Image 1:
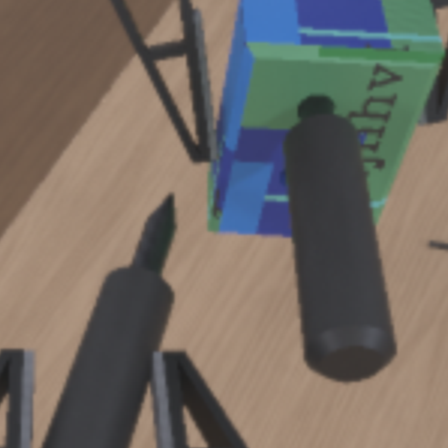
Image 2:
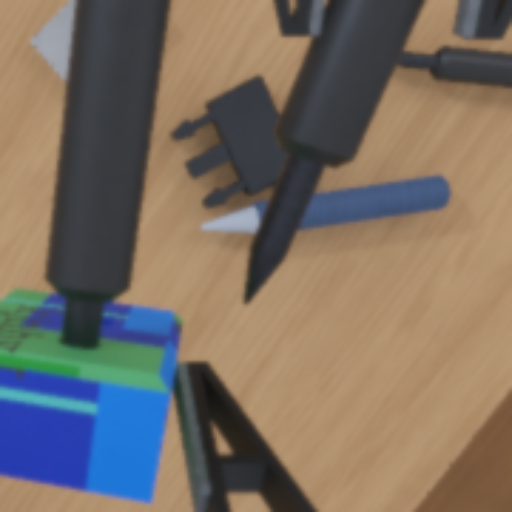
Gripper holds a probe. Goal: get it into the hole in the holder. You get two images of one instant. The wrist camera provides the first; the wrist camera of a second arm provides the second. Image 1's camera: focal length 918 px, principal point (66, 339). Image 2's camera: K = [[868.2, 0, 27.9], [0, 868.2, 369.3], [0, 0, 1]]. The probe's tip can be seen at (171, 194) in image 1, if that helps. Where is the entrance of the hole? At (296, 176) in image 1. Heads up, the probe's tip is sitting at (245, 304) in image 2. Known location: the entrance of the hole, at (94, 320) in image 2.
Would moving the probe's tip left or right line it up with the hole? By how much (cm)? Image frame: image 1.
Right, 2.35 cm
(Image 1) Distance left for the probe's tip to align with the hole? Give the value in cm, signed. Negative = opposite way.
-2.35
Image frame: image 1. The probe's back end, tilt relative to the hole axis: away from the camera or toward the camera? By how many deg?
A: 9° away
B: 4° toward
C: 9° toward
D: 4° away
B
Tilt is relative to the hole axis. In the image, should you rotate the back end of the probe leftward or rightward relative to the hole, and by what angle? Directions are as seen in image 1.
Rightward, 12°
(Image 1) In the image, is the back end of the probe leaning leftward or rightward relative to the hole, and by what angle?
Leftward, 12°
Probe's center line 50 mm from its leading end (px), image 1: (101, 401)
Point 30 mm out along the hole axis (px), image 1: (309, 295)
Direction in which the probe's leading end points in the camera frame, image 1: [0.29, -0.74, 0.60]
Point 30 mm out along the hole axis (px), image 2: (118, 135)
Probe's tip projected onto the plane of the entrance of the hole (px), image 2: (238, 341)
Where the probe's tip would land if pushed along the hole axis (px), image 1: (171, 172)
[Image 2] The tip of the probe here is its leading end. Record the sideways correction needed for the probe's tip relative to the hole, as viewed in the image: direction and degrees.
Right, 12°
